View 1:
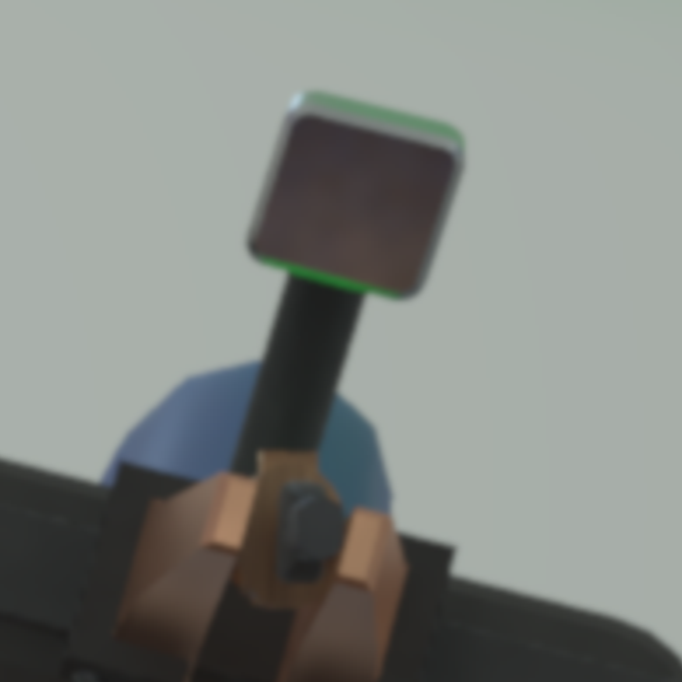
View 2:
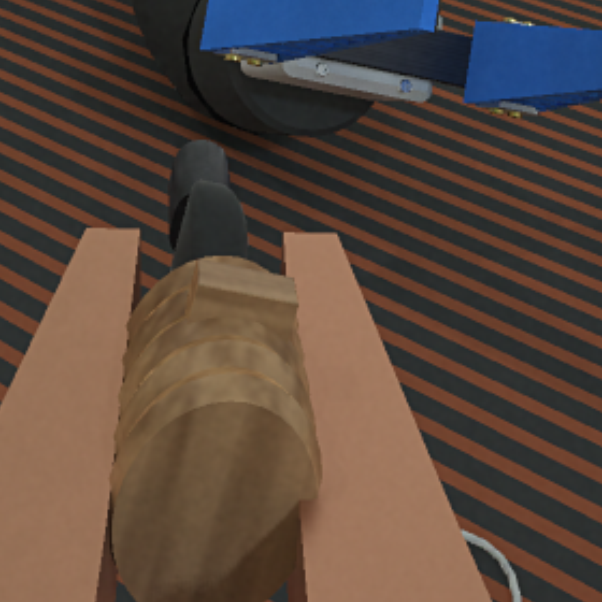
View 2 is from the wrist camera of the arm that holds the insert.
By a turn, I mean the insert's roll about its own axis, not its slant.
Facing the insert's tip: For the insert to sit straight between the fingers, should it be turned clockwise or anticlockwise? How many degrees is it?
12 deg clockwise
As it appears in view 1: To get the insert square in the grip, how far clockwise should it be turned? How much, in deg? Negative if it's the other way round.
12
